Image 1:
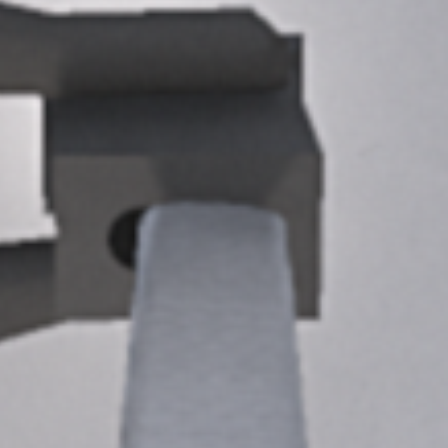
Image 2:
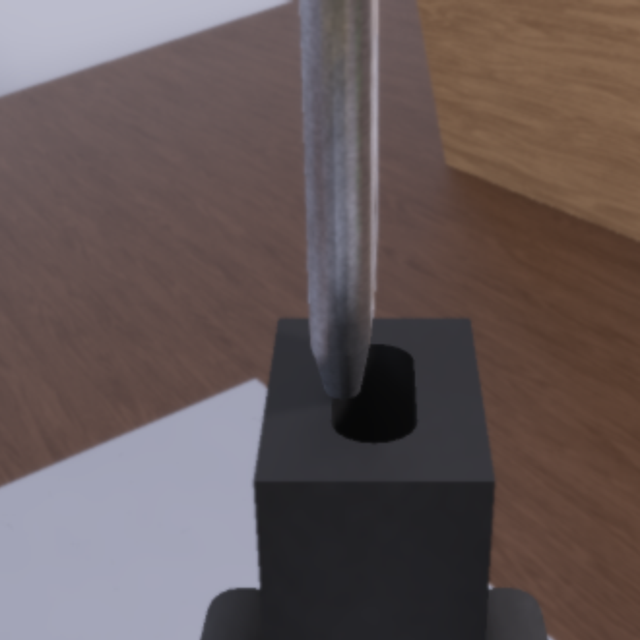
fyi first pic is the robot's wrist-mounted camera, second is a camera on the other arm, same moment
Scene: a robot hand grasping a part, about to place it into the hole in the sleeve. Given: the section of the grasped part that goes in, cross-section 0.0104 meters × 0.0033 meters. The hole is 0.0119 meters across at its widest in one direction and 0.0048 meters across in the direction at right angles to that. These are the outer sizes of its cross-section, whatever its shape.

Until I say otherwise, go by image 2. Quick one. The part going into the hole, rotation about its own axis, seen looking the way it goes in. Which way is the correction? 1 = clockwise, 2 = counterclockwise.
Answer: 2
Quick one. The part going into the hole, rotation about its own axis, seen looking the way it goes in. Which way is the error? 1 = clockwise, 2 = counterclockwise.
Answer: 1
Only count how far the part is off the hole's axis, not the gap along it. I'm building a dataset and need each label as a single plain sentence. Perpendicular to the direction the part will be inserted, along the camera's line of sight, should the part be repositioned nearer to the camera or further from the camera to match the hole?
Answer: It should be repositioned nearer to the camera.
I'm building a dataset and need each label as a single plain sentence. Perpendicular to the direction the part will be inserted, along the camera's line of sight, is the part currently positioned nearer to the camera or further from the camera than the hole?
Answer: It is positioned further from the camera.
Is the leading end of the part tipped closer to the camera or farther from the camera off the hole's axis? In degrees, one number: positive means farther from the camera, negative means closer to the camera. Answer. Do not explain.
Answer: 3
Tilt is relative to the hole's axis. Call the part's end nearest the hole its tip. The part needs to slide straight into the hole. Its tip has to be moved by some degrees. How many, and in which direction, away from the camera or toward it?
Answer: 3 degrees, toward the camera.
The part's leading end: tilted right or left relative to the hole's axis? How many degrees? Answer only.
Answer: 0 degrees
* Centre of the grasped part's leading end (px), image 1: (214, 217)
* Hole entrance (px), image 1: (189, 239)
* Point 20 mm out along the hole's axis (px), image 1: (200, 317)
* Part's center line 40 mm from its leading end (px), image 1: (213, 390)
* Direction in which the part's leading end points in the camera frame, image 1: [-0.01, -0.39, 0.92]
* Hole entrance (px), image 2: (374, 390)
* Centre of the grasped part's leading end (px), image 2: (345, 371)
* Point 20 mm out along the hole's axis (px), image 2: (374, 32)
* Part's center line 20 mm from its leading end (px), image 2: (341, 22)
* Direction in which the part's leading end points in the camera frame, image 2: [0.00, 0.82, 0.57]
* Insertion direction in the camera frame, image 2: [0.00, 0.85, 0.53]
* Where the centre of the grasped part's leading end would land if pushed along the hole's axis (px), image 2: (345, 375)
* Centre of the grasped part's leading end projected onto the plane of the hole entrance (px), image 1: (213, 216)
